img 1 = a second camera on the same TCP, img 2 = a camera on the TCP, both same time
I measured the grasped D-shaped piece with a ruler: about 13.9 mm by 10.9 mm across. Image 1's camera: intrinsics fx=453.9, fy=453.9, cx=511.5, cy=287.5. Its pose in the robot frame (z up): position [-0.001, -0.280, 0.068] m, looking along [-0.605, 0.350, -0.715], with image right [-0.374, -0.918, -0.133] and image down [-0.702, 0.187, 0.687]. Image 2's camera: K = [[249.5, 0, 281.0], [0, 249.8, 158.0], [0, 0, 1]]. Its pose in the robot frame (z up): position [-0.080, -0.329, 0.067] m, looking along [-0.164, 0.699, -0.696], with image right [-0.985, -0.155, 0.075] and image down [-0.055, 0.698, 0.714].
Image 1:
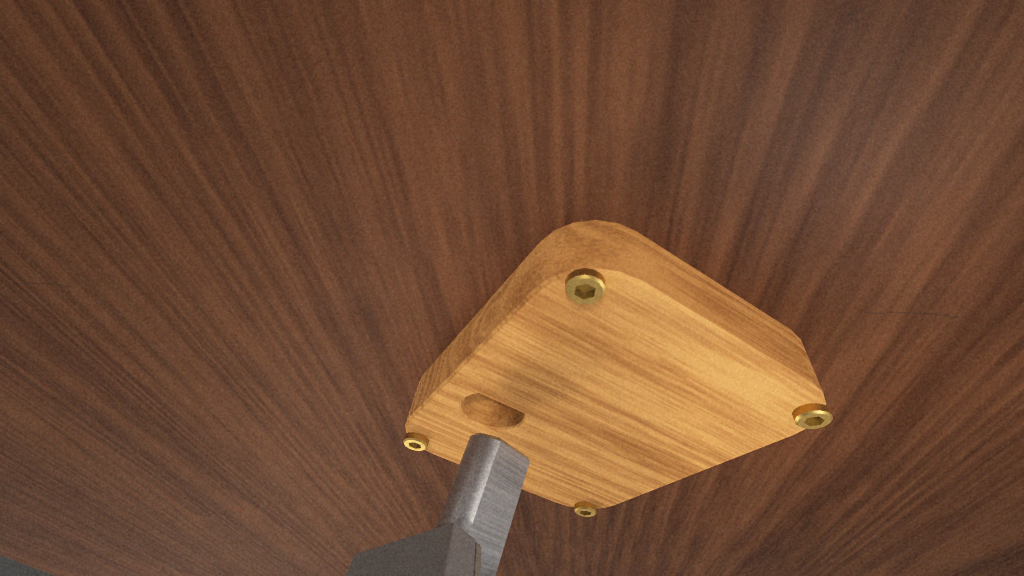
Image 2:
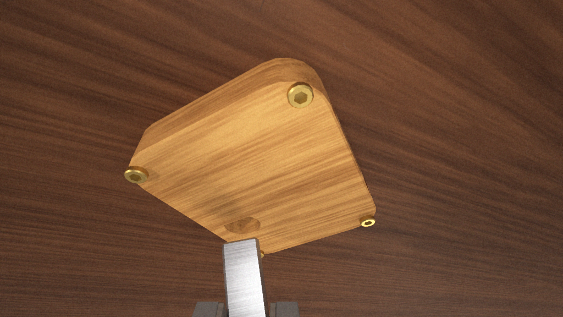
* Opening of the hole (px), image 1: [492, 412]
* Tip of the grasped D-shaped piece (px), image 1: [502, 445]
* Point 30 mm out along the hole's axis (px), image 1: [465, 558]
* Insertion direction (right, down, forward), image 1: [0.13, -0.69, 0.71]
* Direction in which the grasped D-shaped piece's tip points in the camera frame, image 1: [0.32, -0.81, 0.49]
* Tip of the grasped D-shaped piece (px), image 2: [240, 241]
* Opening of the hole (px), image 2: [242, 226]
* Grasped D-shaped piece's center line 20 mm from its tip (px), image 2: [246, 301]
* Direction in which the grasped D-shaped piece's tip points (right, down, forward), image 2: [-0.18, -0.88, 0.44]
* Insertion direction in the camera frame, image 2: [-0.08, -0.71, 0.70]
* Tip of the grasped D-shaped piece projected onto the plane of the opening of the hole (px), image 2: [241, 220]
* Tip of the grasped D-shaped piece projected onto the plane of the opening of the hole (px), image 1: [507, 408]

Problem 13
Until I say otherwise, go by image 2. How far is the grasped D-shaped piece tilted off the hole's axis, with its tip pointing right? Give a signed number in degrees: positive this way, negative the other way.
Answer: -9

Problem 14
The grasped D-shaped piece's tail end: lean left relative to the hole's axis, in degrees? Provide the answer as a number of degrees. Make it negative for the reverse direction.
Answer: -9

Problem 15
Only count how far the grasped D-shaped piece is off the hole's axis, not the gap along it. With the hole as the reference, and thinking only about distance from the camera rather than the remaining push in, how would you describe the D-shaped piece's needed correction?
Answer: Further from the camera

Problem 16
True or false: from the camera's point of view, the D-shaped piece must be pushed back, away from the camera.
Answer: True

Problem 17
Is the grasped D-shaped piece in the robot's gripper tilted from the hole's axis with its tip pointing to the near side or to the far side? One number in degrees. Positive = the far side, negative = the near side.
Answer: -16

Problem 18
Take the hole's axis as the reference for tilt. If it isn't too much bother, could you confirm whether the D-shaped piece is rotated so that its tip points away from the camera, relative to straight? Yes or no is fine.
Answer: No

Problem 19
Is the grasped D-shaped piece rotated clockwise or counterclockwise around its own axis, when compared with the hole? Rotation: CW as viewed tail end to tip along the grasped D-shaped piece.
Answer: Clockwise

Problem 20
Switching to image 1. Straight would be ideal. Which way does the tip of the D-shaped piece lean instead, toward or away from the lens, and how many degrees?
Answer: Toward the lens, 16°
